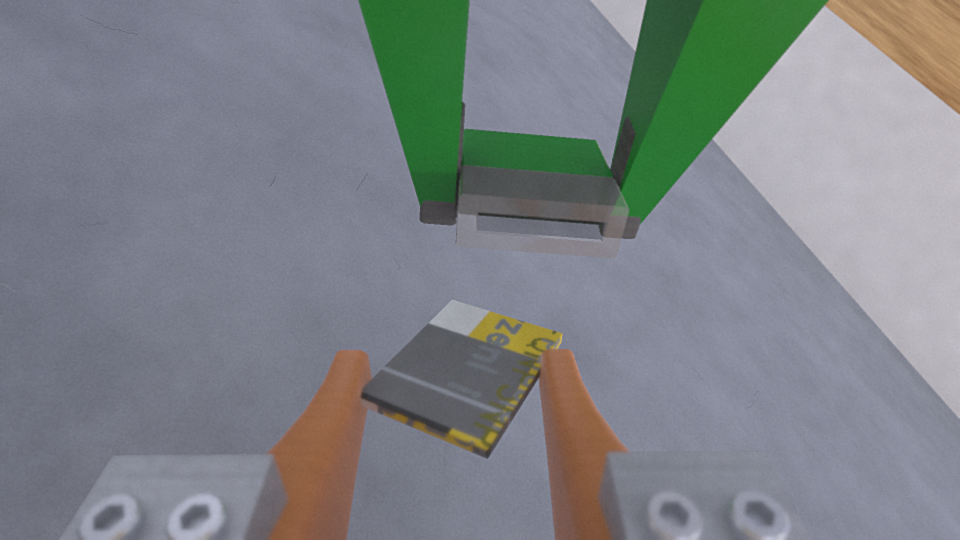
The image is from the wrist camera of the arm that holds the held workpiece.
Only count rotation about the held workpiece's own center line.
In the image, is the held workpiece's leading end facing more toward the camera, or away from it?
Away

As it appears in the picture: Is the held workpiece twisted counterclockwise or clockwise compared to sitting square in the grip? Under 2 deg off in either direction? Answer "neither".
neither
